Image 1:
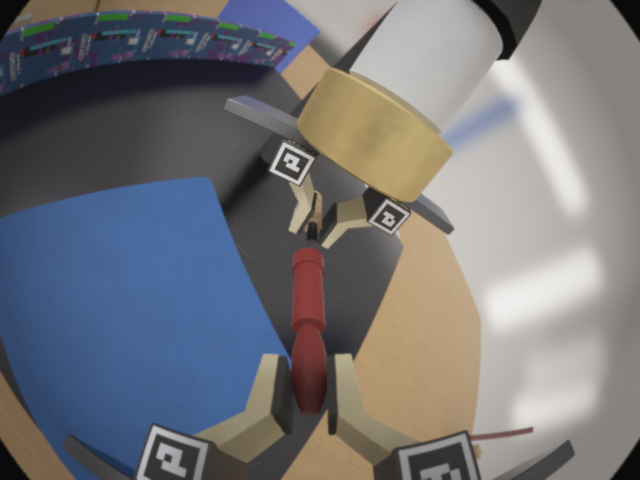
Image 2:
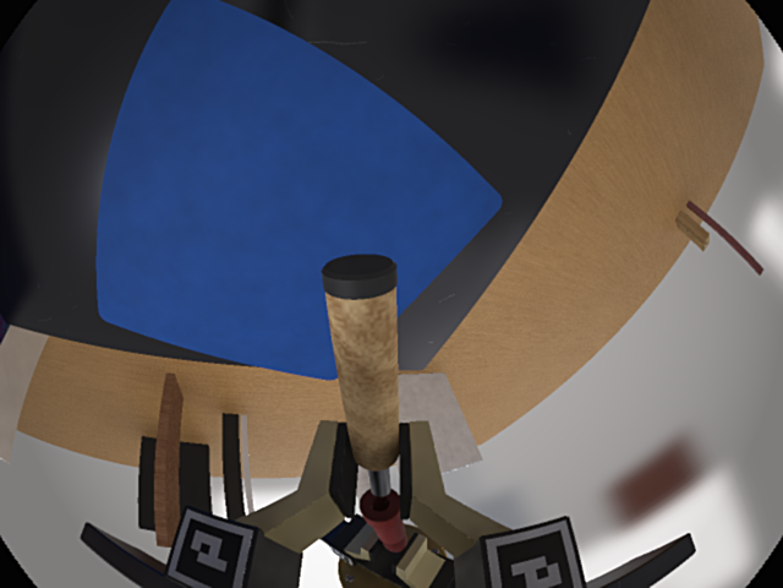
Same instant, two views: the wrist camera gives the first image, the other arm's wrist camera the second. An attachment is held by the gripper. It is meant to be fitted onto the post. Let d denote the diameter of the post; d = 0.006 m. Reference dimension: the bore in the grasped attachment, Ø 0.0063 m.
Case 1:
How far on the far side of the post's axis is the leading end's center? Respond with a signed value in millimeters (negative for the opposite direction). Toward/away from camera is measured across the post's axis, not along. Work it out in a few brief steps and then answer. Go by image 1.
Image 1: leading end at [308, 259], post at [311, 244]
Image 2: leading end at [379, 503], post at [380, 488]
Let g be the gap along the axis, d the offset away from image 1's camera, and s the offset to the right in image 1
s ≈ -1.1 mm
In image 1 it looks 7.2 mm out along the axis: 0.54 g + 0.84 d + 0.01 s = 7.2
In image 2 it looks 5.4 mm out along the axis: 0.46 g - 0.75 d + 0.47 s = 5.4
Solving: g = 13.1 mm, d = 0.2 mm
Answer: +0.2

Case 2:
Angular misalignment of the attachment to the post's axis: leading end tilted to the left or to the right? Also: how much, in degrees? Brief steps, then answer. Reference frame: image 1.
Leading end at [308, 259]
50 mm back along its center line: [309, 360]
If it were straight, that would be at [301, 355]
The difference has a component of 7.9 px to the right
At about 3.21 px/mm, that's 7.9 / 3.21 = 2.5 mm
Its back end leans asin(2.5 / 50) = 3° that way, so its leading end points to the left
Answer: left, 3°

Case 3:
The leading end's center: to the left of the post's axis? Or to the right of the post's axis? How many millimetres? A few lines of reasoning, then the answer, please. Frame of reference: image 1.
Leading end at [308, 259], post at [311, 244]
Gap along the axis ≈ 13.0 mm
Pushed straight on, it lands at [309, 244]
Its miss has a component of 2.2 px to the left
Scale that way ≈ 1.96 px/mm
Offset = 2.2 / 1.96 = 1.1 mm
Answer: left, 1.1 mm

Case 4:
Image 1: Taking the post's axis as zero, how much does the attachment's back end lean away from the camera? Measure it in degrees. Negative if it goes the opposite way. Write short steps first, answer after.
If it were straight, the attachment would be seen about 36° from end-on
It's seen about 41° from end-on
Its back end leans 41 - 36 = 5° further from the camera, so its leading end points nearer to the camera
Answer: +5
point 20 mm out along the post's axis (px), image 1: [309, 268]
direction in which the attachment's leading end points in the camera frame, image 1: [-0.04, -0.59, 0.81]
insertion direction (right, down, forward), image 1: [0.00, -0.52, 0.85]
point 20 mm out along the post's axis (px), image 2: [383, 512]
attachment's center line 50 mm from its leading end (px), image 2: [394, 538]
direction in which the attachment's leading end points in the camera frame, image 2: [-0.10, -0.89, -0.44]
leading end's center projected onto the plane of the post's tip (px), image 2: [377, 486]

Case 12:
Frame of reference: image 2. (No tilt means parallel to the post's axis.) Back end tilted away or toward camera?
away

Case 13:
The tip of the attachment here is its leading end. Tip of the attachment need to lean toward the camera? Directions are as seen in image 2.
No

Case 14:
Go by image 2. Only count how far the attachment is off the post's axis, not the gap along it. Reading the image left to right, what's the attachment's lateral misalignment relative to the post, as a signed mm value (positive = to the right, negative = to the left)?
-0.9 mm

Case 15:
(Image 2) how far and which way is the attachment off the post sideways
0.9 mm left

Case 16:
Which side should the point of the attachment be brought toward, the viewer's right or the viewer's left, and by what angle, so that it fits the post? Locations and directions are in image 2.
The viewer's right, 5°
